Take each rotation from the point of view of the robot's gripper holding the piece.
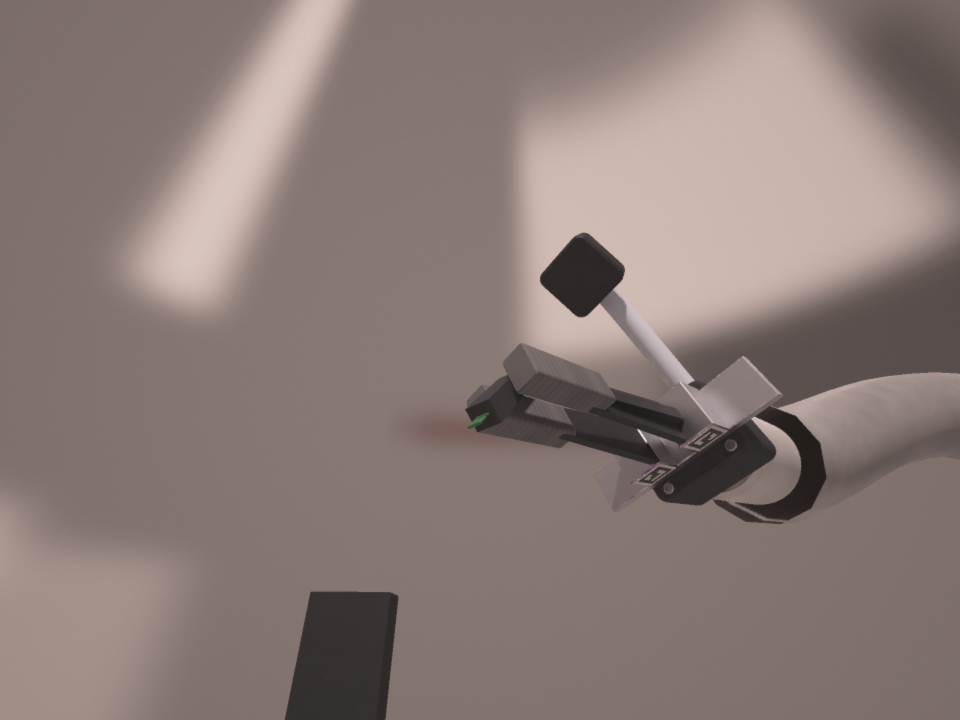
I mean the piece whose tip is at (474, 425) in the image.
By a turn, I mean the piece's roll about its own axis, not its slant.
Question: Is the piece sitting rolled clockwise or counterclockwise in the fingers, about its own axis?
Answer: counterclockwise
